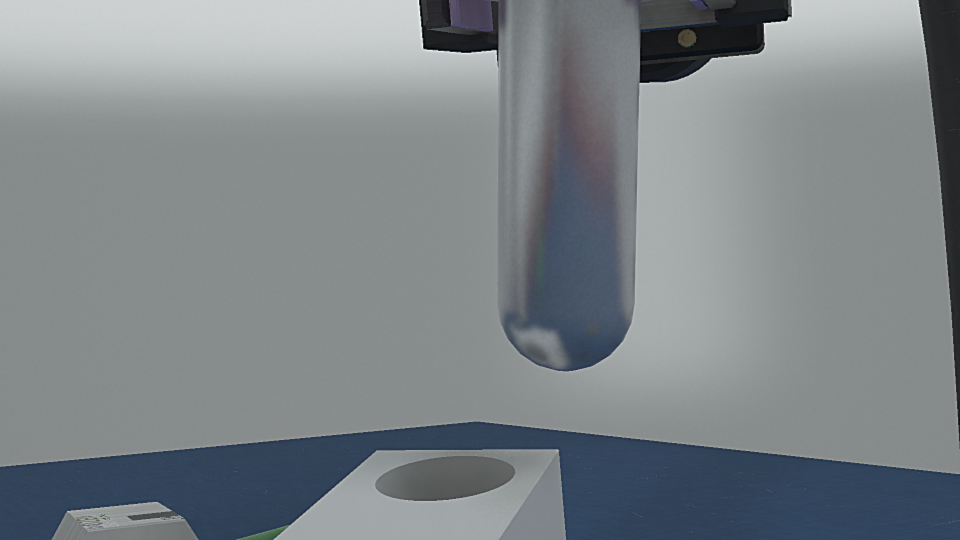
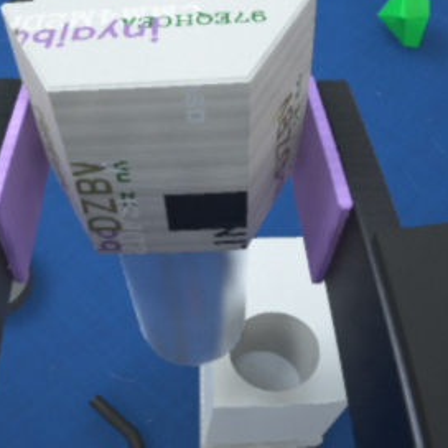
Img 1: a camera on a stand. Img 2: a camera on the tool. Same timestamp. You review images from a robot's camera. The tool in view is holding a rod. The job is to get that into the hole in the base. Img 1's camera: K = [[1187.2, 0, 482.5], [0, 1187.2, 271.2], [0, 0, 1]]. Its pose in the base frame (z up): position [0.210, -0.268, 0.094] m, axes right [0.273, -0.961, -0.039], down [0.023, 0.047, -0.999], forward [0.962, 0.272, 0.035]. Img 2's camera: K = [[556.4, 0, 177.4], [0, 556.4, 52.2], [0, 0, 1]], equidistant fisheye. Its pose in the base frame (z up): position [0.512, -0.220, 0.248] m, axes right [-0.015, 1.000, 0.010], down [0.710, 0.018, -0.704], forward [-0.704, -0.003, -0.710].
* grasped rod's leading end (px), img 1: (564, 368)
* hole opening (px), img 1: (445, 477)
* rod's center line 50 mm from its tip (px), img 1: (567, 138)
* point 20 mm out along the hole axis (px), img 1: (437, 390)
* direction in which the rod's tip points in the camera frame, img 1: [0.00, 0.99, 0.14]
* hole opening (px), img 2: (275, 350)
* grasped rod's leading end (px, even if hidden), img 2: (195, 335)
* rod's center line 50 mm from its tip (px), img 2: (184, 246)
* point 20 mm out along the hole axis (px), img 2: (284, 324)
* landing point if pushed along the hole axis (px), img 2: (192, 364)
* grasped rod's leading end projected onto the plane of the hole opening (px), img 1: (572, 470)
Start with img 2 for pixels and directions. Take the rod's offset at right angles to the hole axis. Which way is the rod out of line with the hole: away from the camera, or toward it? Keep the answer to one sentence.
It is out of line toward the camera.
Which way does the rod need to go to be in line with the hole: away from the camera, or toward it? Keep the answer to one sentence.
It needs to go away from the camera.
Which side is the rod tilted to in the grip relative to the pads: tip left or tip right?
right
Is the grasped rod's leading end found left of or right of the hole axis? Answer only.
left
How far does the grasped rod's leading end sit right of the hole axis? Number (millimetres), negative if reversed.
-26.1
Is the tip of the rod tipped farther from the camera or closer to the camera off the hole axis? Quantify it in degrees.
farther, 2°
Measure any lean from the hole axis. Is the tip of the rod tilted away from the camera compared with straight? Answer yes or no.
yes
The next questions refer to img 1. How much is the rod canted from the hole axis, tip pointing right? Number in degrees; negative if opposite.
-5
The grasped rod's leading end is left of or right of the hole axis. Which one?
right
